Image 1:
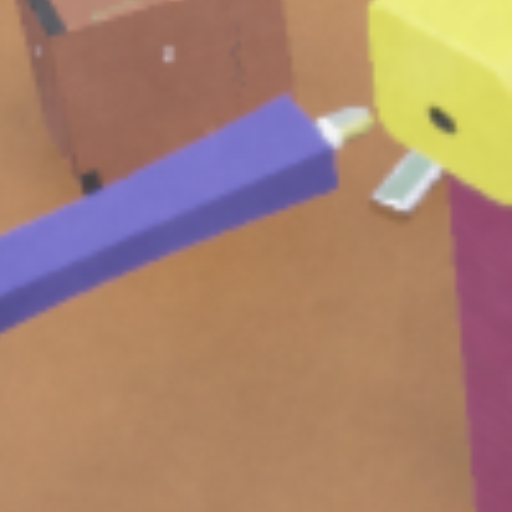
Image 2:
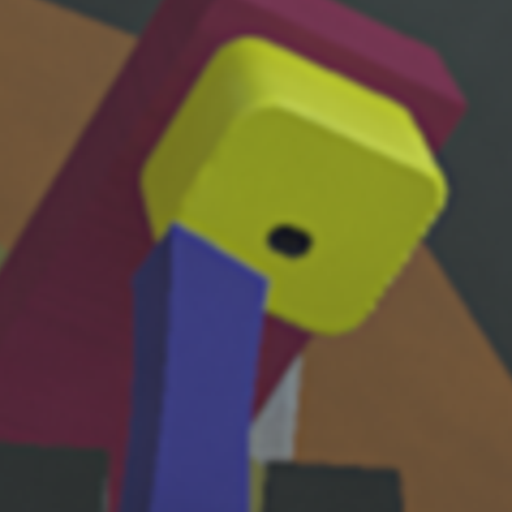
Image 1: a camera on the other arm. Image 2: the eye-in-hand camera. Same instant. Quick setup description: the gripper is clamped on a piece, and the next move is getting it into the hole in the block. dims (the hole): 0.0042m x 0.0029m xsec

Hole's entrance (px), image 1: [441, 120]
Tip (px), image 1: [367, 116]
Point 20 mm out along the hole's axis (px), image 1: [297, 221]
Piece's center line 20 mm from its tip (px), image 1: [196, 194]
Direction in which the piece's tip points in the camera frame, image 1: [0.78, -0.40, 0.49]
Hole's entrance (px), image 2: [289, 241]
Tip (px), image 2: [203, 243]
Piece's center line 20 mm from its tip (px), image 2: [195, 357]
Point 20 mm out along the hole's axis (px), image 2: [338, 373]
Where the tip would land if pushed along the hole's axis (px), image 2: [198, 225]
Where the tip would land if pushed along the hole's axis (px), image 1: [387, 102]

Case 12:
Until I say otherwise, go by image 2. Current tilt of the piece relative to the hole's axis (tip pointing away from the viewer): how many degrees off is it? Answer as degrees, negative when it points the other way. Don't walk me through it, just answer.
9.2

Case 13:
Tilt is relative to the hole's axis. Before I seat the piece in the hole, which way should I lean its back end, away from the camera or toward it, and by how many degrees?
Away from the camera, by 9.2 degrees.

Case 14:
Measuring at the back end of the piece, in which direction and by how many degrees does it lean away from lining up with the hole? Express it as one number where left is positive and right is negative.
+8.3°

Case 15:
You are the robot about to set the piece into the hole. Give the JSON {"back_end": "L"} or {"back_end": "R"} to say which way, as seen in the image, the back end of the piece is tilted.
{"back_end": "L"}

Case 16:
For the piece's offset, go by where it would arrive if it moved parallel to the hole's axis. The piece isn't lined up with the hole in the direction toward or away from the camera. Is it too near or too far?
Too near

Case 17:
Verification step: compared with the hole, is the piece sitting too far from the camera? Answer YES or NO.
NO

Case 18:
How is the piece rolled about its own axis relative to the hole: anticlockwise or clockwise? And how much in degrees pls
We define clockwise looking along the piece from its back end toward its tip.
Hard to tell from this view: somewhere between 24.0 deg clockwise and 4.0 deg anticlockwise. I'd look again from closer, or from another side.

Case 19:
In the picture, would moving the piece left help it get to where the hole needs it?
No

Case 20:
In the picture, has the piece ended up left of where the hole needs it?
Yes

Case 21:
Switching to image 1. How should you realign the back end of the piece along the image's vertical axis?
Tilt it down

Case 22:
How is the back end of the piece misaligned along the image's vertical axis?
Tilted up
